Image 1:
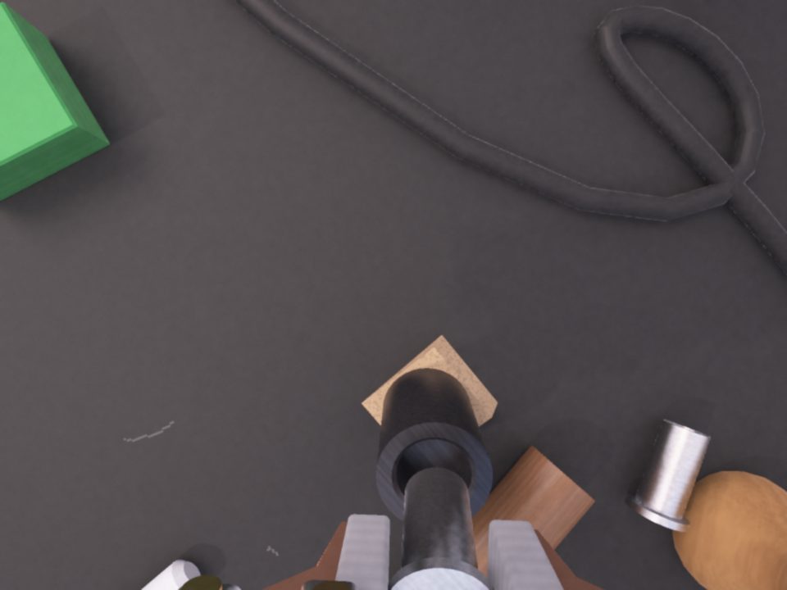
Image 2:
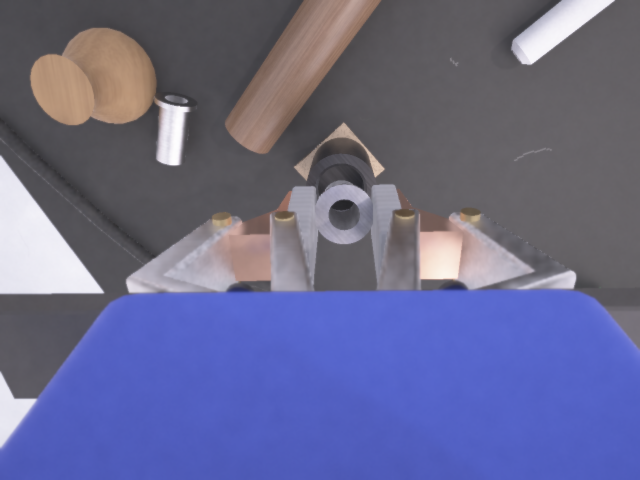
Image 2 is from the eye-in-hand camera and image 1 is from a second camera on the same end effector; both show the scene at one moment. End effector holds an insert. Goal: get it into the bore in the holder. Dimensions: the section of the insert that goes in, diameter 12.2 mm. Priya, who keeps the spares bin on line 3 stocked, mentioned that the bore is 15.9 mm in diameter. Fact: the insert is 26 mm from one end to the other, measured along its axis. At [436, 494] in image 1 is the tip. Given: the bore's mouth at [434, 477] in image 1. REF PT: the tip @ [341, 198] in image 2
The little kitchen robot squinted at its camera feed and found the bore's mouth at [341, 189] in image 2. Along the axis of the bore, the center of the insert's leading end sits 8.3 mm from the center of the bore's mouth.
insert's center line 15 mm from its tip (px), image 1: [438, 555]
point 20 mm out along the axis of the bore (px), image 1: [441, 538]
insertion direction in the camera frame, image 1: [0.04, -0.18, 0.98]
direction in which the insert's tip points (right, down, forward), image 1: [0.07, -0.29, 0.95]
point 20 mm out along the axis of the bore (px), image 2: [341, 206]
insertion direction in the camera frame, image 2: [0.04, -0.37, 0.93]
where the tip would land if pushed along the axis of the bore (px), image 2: [341, 192]
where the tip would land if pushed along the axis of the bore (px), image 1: [434, 472]
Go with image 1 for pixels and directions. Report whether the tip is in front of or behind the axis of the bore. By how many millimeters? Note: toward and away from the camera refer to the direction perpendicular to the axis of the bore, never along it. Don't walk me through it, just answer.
1.1 mm in front
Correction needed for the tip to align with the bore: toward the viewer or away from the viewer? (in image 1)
away
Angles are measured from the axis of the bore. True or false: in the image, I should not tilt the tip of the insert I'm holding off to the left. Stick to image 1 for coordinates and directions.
False
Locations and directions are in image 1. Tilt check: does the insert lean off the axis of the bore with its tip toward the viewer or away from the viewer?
toward
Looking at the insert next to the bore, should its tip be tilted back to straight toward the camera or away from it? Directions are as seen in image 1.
Its tip should be tilted back away from the camera.
